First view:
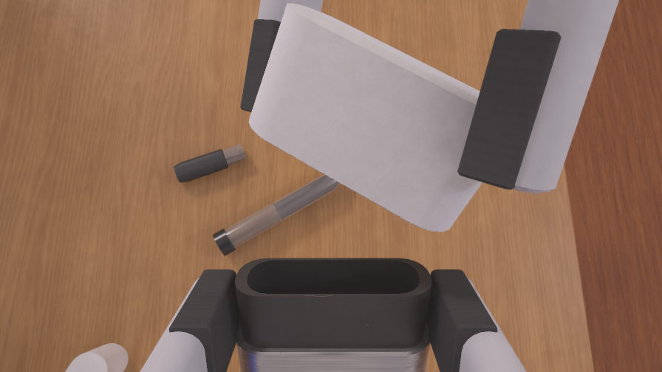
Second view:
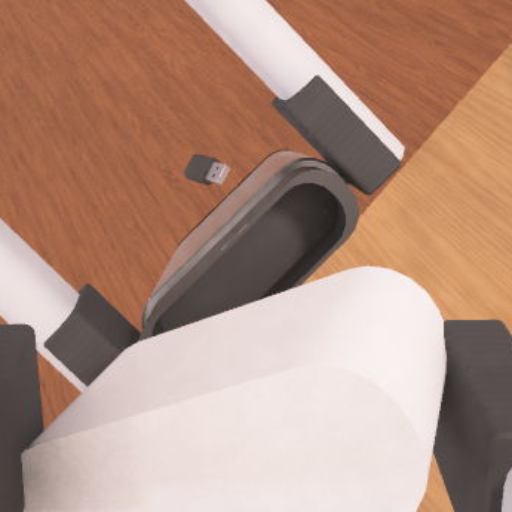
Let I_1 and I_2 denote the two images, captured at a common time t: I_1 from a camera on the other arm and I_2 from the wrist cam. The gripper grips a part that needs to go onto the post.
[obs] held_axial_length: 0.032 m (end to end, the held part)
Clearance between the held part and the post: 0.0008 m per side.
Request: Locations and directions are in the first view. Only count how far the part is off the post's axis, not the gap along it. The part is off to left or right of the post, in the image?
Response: Right
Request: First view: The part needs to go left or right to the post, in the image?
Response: Left
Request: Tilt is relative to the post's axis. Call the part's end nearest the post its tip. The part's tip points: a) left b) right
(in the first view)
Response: a
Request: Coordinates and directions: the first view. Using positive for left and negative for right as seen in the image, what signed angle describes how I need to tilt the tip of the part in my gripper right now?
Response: -23°
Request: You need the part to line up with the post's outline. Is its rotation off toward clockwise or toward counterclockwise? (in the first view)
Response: It's off toward clockwise.
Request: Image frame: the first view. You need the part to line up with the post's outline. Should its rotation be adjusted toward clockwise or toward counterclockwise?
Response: It should be adjusted toward counterclockwise.
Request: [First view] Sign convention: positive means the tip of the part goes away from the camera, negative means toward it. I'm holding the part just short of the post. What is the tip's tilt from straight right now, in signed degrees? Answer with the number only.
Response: 4
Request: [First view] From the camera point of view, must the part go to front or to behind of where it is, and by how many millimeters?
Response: To front, 8.5 mm
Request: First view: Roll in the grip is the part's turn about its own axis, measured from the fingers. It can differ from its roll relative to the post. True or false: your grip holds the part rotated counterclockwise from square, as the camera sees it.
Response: True
